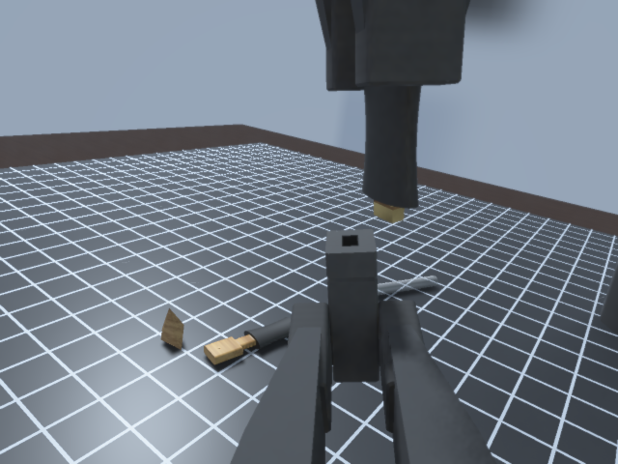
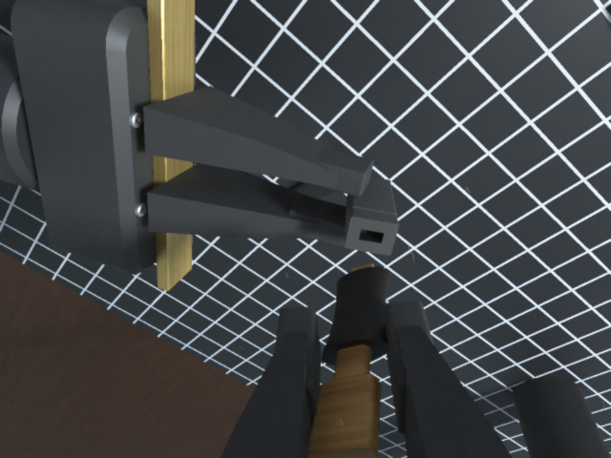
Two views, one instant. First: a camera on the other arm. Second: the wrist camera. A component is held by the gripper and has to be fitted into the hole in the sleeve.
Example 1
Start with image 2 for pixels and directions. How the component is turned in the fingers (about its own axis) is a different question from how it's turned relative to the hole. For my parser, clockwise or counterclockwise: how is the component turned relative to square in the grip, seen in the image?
counterclockwise
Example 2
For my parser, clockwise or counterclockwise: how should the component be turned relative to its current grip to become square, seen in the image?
clockwise
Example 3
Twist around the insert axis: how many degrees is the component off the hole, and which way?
35°, counterclockwise
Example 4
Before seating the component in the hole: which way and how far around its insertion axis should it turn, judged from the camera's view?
clockwise 35°
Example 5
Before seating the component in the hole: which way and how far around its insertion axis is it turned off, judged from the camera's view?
counterclockwise 35°
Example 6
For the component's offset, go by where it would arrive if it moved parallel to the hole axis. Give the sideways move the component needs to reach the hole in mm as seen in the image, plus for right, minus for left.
+2.6 mm
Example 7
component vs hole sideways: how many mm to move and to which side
2.6 mm, right
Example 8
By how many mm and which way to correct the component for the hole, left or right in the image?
2.6 mm right
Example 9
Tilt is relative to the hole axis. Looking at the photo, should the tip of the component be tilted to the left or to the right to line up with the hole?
To the left.
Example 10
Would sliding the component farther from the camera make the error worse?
Yes
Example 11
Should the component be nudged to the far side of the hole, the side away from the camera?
No
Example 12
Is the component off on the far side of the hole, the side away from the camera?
Yes
